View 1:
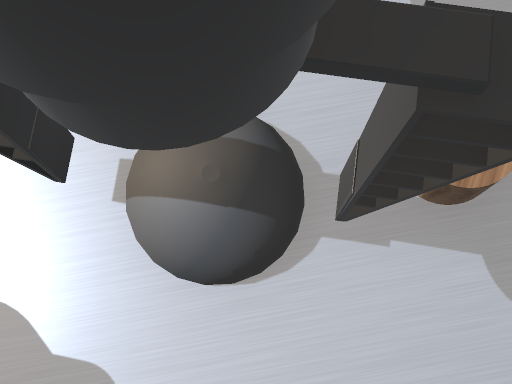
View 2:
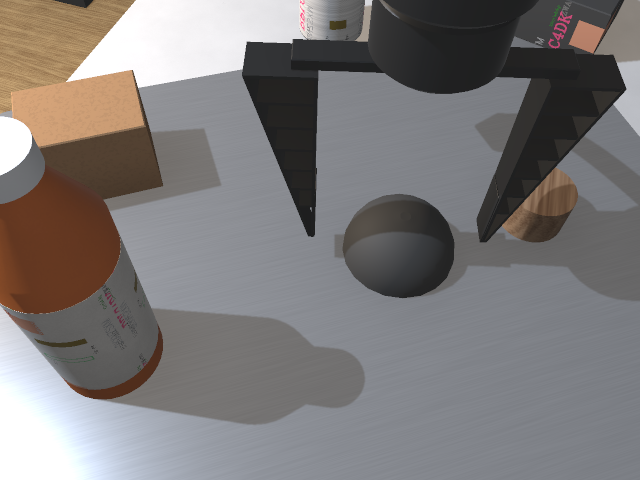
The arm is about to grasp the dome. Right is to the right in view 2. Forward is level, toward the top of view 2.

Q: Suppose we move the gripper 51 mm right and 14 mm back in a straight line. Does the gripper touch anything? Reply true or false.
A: true
